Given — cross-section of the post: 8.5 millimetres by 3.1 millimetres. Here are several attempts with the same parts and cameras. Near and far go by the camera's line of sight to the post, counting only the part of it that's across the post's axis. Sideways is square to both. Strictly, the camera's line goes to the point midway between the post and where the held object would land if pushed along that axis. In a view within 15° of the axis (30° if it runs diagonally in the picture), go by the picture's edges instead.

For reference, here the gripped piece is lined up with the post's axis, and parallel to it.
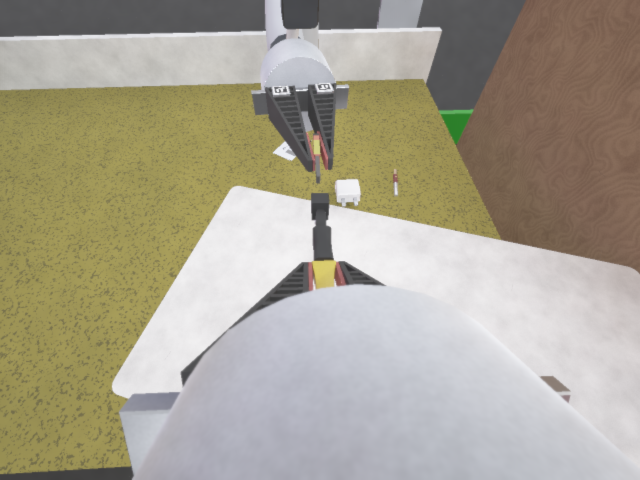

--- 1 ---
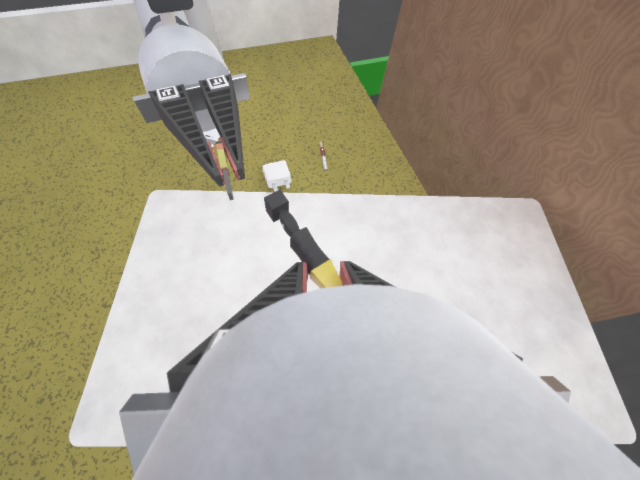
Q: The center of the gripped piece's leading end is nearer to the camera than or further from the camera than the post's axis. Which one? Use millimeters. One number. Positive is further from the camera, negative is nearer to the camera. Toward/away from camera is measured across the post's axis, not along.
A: -15
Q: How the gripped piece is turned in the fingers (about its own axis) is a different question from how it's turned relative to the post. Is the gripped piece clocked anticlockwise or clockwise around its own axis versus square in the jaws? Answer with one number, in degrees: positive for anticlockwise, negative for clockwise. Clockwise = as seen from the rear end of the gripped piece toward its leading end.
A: -5
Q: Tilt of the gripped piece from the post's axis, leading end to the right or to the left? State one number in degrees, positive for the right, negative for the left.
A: -17
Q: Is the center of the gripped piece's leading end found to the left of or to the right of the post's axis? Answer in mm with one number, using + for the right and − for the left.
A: 27
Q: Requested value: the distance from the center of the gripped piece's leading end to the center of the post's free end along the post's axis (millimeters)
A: 23

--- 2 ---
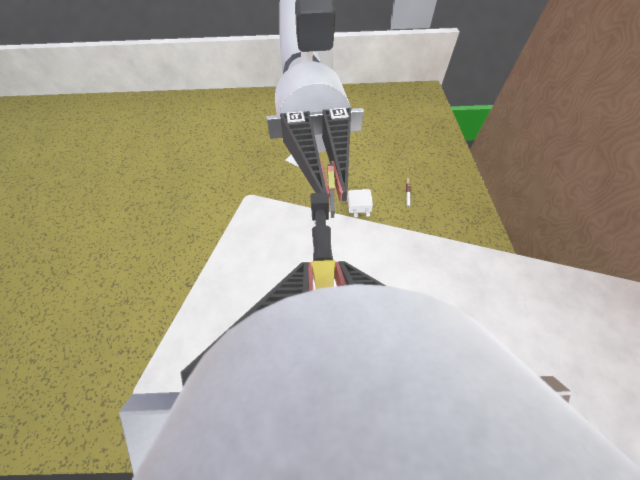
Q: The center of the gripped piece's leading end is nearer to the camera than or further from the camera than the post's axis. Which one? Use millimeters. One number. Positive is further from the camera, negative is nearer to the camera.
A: -20
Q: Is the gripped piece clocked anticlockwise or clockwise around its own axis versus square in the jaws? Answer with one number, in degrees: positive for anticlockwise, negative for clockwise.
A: 3
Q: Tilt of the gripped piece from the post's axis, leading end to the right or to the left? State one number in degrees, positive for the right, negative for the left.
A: -2
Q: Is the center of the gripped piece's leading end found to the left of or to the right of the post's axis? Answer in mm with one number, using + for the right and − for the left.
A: -10
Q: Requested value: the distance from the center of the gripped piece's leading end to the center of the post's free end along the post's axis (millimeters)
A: 3

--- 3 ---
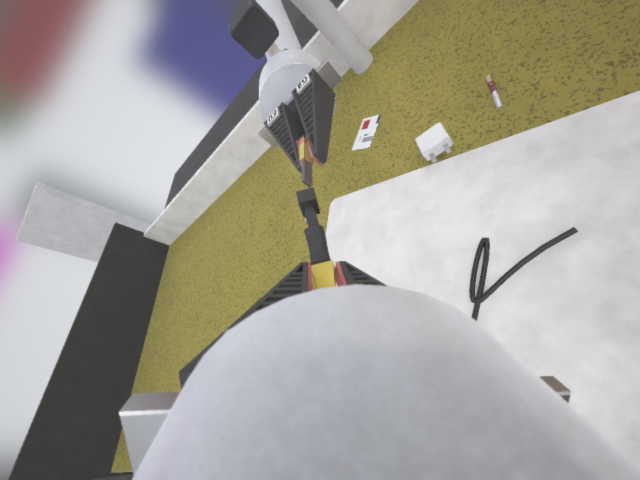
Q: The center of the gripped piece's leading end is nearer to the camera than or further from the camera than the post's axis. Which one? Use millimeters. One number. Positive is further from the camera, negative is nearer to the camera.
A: 0
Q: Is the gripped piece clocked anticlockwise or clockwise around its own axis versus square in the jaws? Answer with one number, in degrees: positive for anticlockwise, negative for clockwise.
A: 11
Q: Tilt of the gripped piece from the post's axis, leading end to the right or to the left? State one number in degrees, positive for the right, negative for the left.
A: -9
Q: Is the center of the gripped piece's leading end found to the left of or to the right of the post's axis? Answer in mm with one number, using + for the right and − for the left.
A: 0
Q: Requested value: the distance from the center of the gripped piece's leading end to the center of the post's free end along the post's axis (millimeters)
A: 13

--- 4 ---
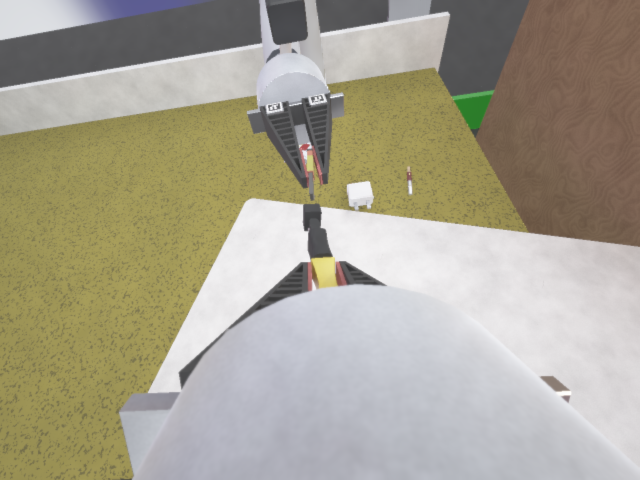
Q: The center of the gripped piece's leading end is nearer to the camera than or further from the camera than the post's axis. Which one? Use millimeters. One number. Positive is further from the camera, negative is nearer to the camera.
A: 5
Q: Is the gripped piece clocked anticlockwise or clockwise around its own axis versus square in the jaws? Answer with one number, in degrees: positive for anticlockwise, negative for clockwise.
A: -3
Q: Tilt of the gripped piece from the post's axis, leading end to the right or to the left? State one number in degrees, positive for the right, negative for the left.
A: -6
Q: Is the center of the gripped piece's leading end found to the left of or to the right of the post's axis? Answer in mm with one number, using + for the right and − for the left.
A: -1
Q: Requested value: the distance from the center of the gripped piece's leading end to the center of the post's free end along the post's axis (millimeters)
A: 13

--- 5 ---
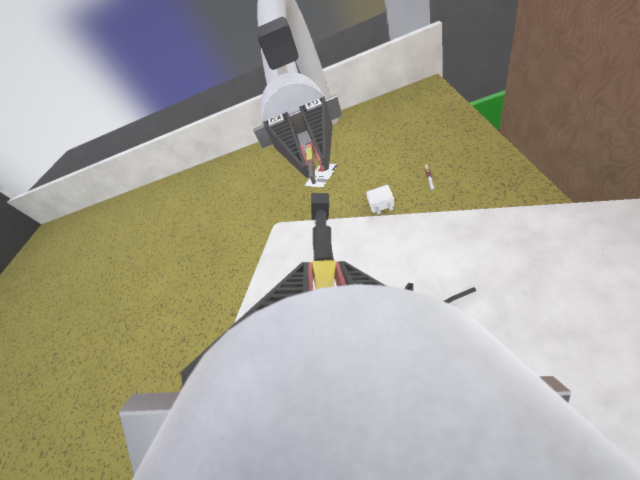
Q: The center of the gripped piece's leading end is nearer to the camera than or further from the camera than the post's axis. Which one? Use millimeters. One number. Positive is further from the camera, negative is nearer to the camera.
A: -1
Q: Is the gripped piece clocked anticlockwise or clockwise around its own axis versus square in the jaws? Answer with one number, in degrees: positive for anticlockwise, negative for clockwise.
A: 0
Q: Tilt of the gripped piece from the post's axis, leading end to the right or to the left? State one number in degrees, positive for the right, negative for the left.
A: 1
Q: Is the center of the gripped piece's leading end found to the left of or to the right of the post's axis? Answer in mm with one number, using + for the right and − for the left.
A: 4
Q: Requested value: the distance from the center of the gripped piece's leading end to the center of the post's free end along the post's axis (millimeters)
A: 30

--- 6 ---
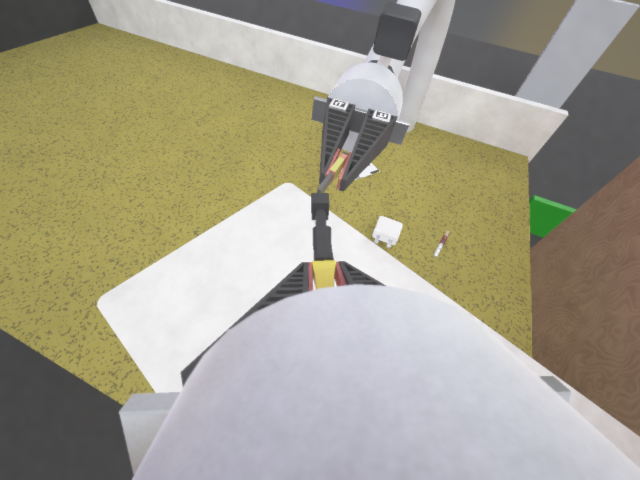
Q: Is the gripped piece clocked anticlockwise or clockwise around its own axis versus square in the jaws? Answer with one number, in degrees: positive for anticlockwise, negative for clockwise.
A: 0
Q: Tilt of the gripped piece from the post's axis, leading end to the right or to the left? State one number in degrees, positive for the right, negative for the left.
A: -26
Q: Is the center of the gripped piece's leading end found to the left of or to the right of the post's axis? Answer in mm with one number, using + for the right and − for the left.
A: 4
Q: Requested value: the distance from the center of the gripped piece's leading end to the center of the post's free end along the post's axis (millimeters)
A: 7

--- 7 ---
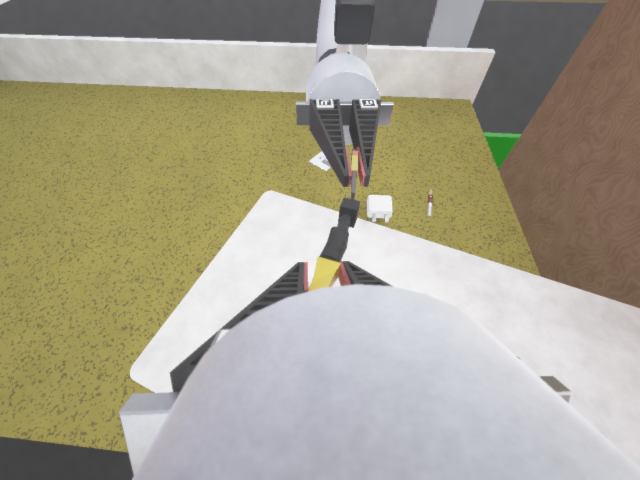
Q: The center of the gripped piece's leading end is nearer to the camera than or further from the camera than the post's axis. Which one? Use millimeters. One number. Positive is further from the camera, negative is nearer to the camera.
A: 0
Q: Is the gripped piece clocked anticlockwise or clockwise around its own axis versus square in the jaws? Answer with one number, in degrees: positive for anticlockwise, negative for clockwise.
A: -1
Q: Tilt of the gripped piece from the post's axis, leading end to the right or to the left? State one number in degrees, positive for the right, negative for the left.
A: 12
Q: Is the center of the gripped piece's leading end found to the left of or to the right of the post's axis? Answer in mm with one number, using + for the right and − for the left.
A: -1
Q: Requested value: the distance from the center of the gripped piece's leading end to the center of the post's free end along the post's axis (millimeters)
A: 13
